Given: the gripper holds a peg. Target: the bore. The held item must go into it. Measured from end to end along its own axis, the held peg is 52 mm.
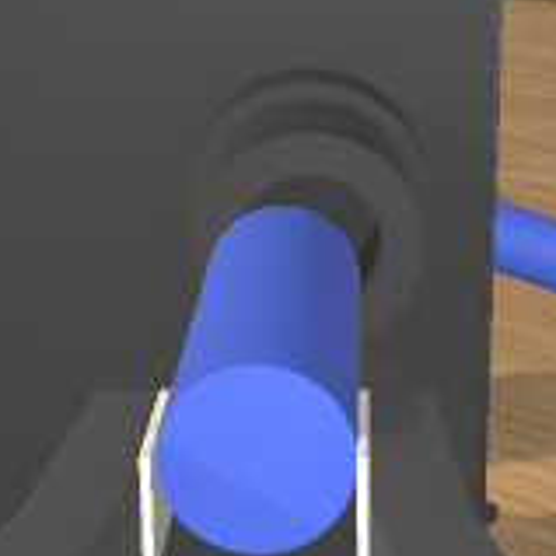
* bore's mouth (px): (309, 246)
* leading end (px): (284, 280)
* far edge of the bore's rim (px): (308, 316)
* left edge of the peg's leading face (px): (207, 278)
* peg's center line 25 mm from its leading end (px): (272, 355)
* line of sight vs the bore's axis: 16 degrees
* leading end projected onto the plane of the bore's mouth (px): (285, 236)
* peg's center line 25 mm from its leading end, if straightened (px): (281, 363)
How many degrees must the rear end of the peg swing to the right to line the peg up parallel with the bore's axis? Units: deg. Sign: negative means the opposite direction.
2
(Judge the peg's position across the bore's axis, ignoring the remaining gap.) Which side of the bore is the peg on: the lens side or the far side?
the lens side
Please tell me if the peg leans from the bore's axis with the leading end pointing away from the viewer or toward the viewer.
away
